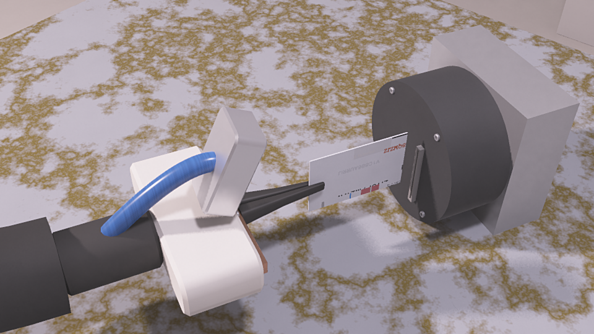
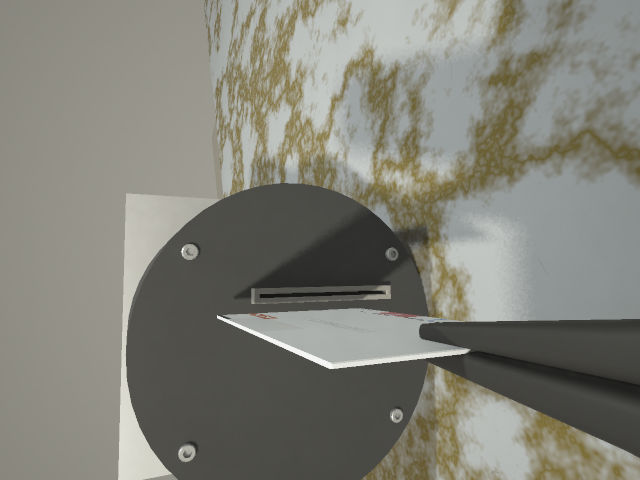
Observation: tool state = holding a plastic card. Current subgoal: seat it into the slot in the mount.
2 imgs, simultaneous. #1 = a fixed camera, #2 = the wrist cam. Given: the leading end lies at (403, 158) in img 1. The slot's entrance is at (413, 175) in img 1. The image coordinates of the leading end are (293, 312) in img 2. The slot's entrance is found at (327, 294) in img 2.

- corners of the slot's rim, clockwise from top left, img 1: (417, 150), (418, 151), (410, 198), (409, 197)
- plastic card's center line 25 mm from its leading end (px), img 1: (377, 166)
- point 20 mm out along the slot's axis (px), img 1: (392, 181)
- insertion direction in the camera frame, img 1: [0.91, -0.27, 0.31]
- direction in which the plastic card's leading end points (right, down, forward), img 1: [0.91, -0.27, 0.31]
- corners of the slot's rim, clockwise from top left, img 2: (262, 294), (384, 290), (384, 293), (262, 298)
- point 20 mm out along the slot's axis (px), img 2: (352, 296)
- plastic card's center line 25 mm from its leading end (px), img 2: (323, 318)
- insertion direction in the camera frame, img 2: [-0.41, 0.08, 0.91]
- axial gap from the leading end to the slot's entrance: 8.4 mm
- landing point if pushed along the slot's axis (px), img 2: (285, 311)
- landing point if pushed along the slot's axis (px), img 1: (412, 155)
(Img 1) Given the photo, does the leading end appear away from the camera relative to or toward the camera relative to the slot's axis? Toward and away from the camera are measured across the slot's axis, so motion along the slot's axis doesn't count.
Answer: toward
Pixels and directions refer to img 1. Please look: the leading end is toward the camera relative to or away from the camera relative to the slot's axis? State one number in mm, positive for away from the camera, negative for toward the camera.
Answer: -8.9
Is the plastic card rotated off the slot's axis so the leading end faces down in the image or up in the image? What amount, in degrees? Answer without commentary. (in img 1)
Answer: 0 degrees
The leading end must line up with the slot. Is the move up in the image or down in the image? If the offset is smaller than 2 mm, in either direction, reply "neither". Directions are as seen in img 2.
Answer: up
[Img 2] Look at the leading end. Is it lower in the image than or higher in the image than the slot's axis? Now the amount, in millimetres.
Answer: lower, 8.4 mm
